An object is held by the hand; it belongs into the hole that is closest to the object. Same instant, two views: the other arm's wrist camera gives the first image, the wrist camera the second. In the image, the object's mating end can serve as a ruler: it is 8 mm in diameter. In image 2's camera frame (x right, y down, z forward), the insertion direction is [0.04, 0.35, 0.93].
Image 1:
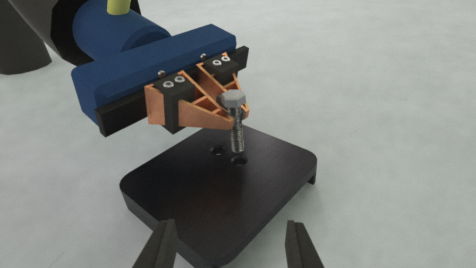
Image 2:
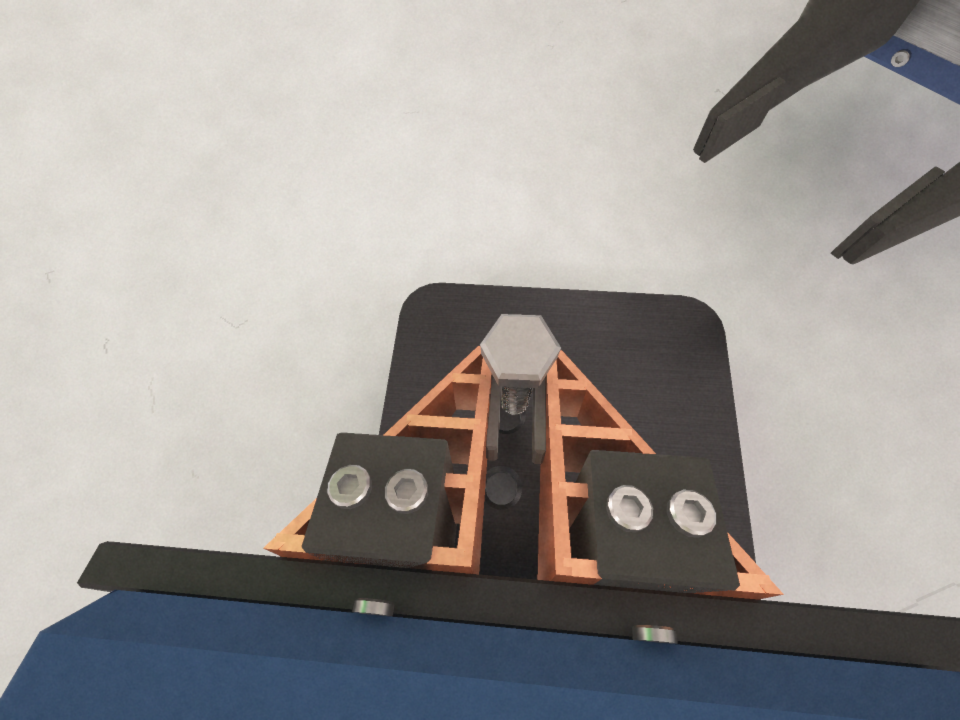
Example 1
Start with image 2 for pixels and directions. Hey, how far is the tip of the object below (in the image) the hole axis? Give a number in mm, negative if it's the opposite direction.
-1
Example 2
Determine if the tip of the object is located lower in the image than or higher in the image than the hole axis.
Higher
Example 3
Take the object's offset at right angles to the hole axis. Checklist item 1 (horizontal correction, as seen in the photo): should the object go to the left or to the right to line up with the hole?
Left
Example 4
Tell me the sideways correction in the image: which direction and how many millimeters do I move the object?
Left, 2 mm
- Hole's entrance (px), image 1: (239, 160)
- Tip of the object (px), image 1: (237, 149)
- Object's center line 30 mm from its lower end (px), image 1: (234, 107)
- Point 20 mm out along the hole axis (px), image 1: (237, 135)
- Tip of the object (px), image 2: (514, 400)
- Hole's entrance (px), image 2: (506, 414)
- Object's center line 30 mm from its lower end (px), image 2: (518, 361)
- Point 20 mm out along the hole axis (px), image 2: (506, 396)
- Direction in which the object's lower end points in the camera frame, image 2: [0.04, 0.35, 0.93]
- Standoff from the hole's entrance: 11 mm
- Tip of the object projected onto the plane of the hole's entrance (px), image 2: (513, 409)
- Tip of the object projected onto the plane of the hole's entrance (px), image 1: (239, 162)
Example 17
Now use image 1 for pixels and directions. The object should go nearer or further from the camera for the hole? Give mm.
Further, 2 mm.
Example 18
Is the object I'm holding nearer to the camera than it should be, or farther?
It's nearer than it should be.
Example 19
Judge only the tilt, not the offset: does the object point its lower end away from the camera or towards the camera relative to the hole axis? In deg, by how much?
0.0°
